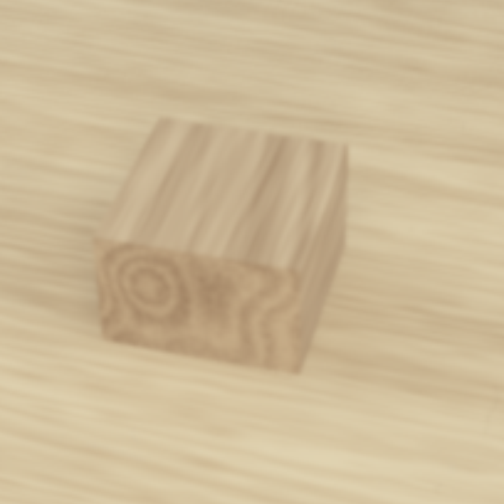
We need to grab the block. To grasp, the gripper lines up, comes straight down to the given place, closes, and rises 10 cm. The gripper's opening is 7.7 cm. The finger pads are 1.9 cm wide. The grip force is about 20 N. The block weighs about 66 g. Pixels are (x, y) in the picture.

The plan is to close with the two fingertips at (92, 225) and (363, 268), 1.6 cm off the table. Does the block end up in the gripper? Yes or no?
Yes
